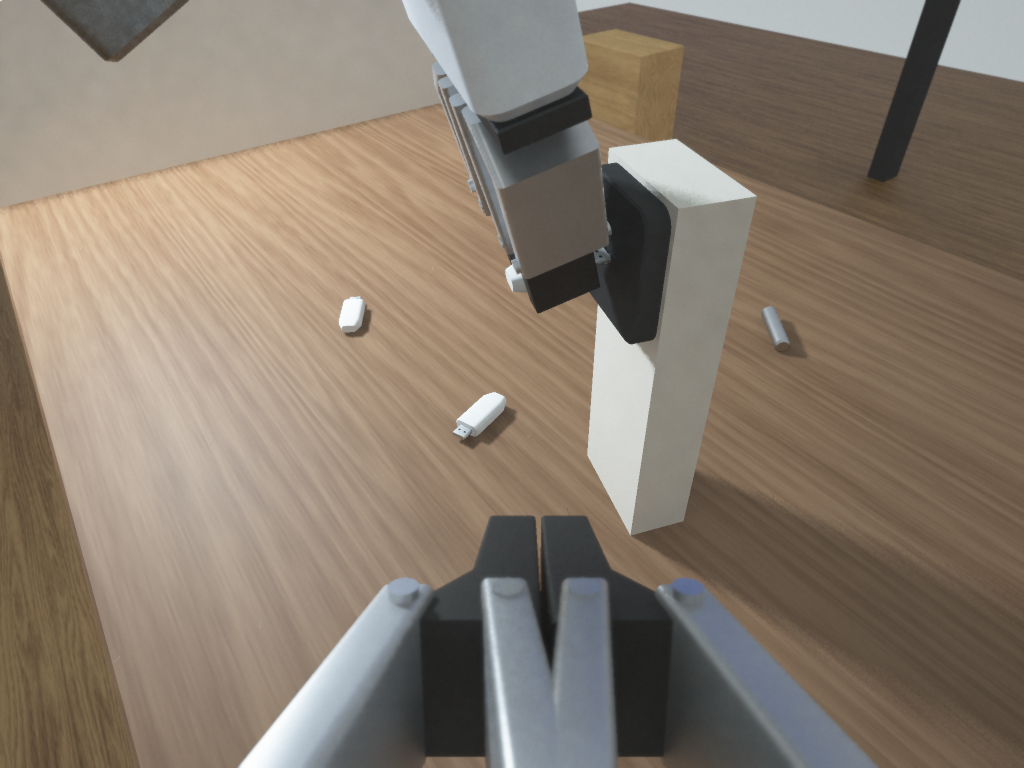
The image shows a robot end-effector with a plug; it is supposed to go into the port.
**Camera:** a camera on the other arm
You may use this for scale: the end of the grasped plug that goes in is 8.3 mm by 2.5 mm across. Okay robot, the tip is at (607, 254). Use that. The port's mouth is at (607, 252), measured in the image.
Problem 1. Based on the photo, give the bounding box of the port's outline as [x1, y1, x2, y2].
[602, 244, 612, 261]
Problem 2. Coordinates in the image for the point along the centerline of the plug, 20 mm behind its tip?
(554, 268)
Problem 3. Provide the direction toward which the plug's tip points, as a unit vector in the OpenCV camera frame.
[0.95, -0.27, 0.13]
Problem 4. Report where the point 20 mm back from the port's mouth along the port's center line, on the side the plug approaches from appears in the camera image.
(554, 261)
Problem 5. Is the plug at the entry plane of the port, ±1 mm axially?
Yes
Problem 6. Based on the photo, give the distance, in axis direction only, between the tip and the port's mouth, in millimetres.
0.3
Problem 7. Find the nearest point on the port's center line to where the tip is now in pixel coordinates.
(606, 253)
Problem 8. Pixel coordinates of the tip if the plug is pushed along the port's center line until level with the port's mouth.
(608, 254)
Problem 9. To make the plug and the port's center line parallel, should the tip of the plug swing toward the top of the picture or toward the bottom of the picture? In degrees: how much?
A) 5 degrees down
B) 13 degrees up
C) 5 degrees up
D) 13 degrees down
A
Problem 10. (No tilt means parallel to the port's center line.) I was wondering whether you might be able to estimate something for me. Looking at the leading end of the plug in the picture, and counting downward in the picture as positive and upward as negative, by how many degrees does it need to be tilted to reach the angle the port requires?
+5°
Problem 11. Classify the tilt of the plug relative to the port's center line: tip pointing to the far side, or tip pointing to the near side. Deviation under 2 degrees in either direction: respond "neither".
Near side
